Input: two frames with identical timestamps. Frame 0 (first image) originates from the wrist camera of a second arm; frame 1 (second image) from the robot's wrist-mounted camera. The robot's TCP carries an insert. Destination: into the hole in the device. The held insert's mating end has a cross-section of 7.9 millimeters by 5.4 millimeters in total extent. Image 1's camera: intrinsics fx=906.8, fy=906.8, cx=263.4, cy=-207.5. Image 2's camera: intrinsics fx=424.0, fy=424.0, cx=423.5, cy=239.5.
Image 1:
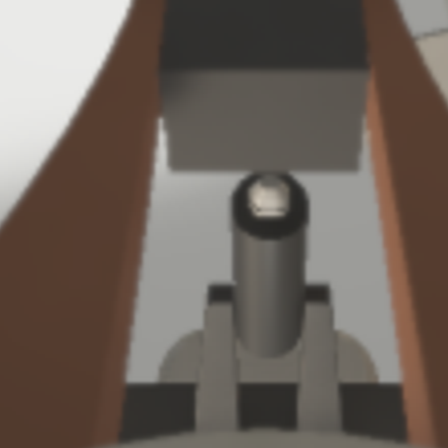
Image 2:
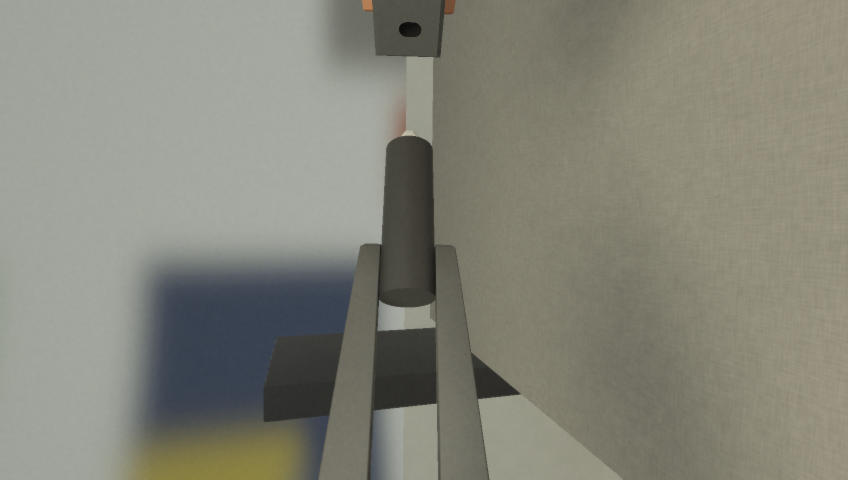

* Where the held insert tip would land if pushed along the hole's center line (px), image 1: (271, 32)
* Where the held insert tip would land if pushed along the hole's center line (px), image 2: (411, 48)
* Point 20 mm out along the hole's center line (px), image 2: (409, 63)
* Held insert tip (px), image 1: (269, 182)
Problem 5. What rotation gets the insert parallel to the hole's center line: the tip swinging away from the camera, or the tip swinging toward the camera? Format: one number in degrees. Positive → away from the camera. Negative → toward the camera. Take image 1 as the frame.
0
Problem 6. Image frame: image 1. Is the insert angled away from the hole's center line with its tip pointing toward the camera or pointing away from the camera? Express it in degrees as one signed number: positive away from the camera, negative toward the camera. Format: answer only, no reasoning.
0
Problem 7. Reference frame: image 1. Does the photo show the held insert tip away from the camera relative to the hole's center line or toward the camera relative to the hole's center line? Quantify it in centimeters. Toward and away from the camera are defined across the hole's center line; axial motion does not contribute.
Away, 0.83 cm
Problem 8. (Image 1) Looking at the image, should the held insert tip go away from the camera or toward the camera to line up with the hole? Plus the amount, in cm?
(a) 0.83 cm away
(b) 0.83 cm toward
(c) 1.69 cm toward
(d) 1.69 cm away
b
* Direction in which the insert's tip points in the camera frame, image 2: [0.00, -0.87, 0.49]
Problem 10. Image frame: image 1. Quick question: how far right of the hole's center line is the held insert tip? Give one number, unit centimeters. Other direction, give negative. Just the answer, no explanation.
0.04
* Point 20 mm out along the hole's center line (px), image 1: (268, 143)
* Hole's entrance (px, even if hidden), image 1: (268, 73)
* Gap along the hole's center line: 4.70 cm
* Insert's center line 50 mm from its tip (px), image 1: (269, 298)
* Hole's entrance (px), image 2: (410, 29)
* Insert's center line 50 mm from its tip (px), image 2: (407, 256)
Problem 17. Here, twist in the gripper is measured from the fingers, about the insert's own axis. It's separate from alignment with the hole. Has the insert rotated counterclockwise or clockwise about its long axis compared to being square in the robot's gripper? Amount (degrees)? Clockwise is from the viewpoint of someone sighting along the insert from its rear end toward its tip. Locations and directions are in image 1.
0°
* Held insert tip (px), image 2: (409, 133)
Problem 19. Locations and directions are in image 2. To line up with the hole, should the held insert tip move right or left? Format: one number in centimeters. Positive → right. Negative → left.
-0.05
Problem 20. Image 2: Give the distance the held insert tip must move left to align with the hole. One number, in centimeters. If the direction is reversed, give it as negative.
0.05
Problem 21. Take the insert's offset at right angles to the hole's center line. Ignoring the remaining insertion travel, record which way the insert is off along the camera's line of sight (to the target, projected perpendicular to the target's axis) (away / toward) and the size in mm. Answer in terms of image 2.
Away, 8.3 mm
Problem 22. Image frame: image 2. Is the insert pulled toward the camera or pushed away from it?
pushed
